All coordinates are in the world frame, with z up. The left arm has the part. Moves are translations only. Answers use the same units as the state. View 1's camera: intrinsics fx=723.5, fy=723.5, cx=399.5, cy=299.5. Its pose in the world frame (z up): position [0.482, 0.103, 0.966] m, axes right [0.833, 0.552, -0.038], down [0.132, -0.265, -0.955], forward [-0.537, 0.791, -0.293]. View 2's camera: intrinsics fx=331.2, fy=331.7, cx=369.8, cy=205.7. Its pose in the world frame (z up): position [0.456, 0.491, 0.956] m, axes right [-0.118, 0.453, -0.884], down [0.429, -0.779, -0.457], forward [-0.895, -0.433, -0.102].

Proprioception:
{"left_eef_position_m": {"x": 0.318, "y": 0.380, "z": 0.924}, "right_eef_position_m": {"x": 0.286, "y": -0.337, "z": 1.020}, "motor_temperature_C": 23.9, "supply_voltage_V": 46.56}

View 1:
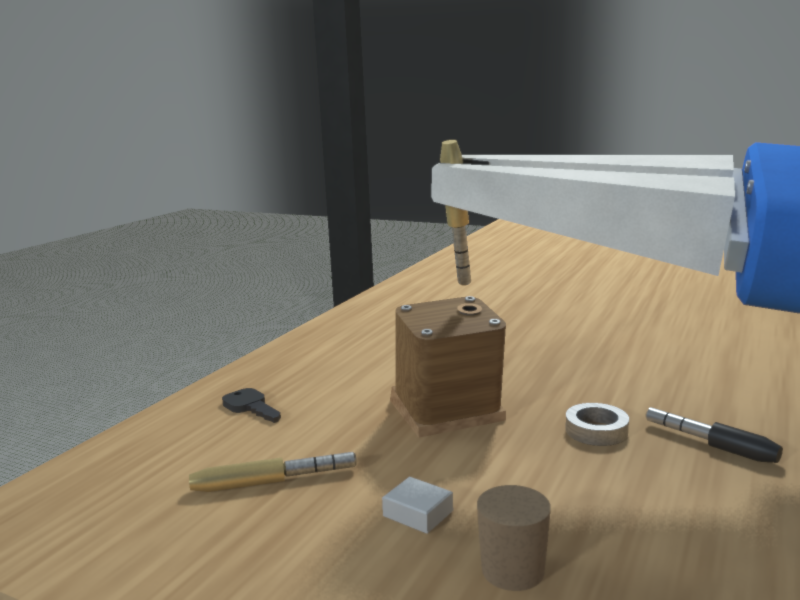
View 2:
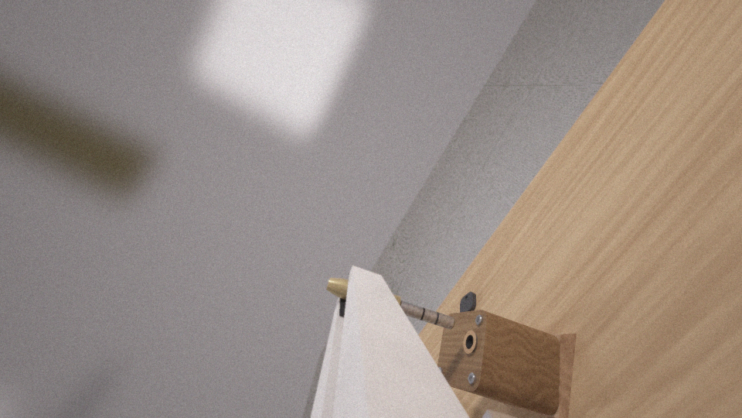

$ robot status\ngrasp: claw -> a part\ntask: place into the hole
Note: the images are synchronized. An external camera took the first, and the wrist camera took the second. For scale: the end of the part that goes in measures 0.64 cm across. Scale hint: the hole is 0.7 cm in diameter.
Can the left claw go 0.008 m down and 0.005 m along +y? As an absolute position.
{"x": 0.318, "y": 0.385, "z": 0.916}
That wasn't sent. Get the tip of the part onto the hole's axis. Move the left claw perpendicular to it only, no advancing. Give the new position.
{"x": 0.323, "y": 0.377, "z": 0.923}
